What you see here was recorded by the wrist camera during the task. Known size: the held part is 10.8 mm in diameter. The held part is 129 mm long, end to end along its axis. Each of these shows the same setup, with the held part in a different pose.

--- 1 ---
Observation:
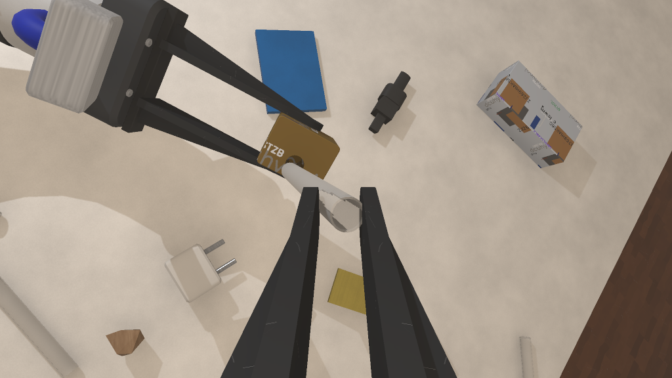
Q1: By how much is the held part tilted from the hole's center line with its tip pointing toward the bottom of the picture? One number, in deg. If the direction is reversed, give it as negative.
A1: 8
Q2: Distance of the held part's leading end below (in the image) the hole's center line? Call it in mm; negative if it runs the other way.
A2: 4
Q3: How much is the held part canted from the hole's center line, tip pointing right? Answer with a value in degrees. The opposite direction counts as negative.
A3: -8
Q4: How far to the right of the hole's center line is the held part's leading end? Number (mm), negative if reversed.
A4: -3
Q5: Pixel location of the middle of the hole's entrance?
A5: (294, 164)

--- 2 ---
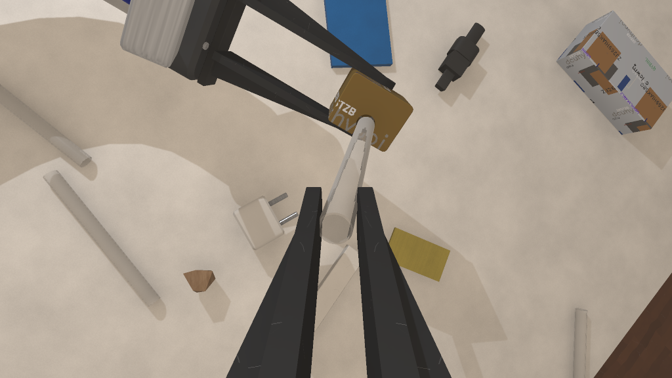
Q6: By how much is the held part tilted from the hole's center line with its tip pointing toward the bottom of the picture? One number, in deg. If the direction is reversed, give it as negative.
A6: 1
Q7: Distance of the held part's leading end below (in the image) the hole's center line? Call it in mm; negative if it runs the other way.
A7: 0
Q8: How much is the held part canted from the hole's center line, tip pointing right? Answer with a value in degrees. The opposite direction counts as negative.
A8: 8
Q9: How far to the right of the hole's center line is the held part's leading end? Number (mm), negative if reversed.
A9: 0
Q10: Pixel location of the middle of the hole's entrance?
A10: (365, 124)

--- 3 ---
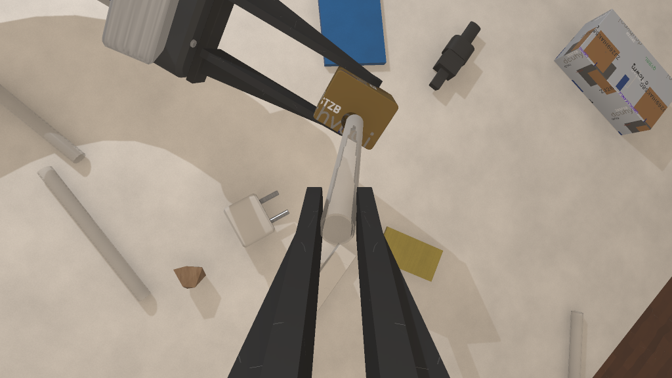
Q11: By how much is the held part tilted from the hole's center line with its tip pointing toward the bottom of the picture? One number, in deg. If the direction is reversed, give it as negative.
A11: 0
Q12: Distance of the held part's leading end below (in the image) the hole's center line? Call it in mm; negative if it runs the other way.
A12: 0
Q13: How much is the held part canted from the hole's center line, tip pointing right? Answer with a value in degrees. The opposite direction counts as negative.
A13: 3
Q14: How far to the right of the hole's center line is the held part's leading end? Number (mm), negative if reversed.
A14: 2
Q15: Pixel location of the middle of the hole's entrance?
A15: (350, 121)

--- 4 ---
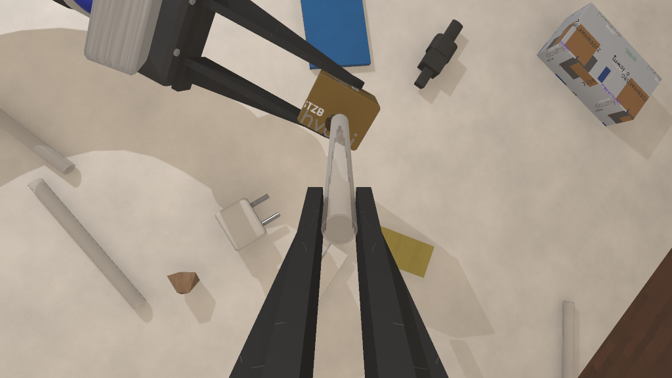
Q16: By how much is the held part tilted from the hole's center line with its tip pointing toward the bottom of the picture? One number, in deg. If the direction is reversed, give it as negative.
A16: 0
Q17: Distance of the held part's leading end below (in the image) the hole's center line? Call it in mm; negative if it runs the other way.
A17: -2
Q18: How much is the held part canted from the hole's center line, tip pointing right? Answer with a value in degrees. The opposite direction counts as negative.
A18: 0
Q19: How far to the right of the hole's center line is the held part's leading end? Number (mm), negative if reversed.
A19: 3
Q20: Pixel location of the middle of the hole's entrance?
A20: (334, 123)

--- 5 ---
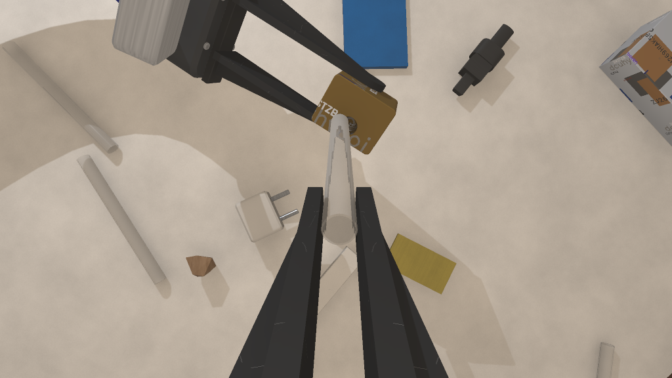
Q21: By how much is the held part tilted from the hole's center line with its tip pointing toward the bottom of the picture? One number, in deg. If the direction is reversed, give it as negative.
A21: 0
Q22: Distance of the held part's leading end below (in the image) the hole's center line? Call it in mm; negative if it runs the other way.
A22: -2
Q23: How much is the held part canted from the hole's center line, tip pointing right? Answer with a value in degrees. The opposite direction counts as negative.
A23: -10
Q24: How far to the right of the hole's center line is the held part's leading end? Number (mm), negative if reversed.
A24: -5
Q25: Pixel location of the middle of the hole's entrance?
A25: (347, 125)

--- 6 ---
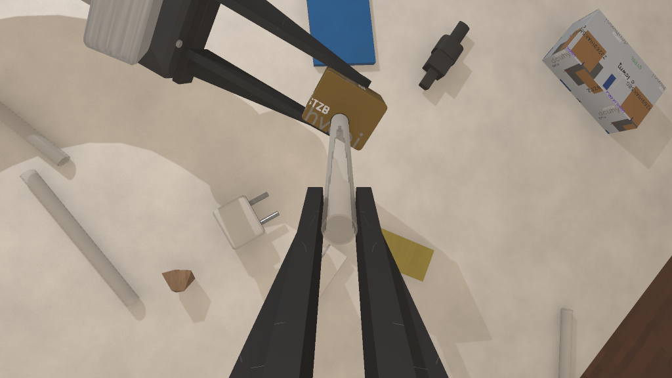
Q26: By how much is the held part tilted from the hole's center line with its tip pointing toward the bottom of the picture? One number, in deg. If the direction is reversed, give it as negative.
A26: 0
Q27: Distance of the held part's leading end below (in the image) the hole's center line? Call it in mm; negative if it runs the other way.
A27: 0
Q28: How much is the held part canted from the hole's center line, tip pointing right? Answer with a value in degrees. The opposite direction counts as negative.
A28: 0
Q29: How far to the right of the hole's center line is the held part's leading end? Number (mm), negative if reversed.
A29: 0
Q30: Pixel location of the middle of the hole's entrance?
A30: (339, 122)

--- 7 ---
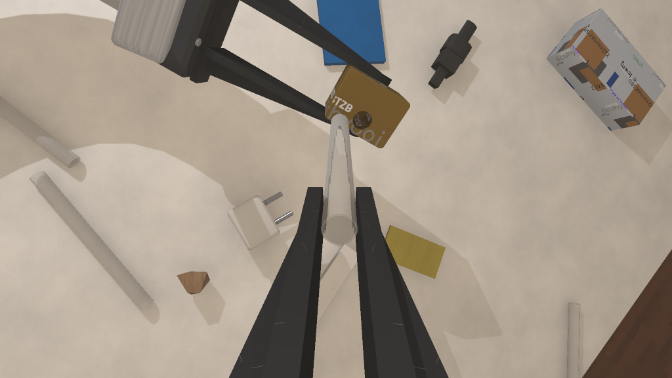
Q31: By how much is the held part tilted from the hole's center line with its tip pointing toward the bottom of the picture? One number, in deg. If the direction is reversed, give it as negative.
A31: 0
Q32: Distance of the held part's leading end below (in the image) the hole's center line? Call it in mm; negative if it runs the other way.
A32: 1
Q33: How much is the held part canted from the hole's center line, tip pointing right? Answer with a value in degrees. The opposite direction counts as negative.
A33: 2
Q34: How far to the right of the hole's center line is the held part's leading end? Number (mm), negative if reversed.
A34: -14
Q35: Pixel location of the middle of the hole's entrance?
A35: (362, 120)

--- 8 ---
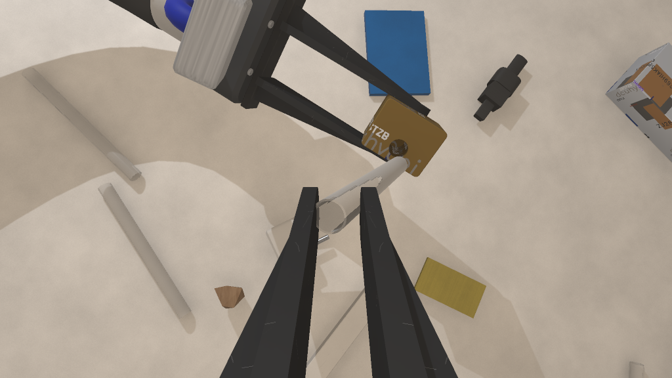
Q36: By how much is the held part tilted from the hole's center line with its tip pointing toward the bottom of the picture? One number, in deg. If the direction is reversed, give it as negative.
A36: 8
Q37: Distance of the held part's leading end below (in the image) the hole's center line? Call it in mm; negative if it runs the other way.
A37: 9
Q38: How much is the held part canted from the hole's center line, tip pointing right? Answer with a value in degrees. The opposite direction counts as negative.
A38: 12
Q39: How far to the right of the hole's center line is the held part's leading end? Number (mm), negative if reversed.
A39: 1
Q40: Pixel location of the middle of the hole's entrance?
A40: (398, 148)
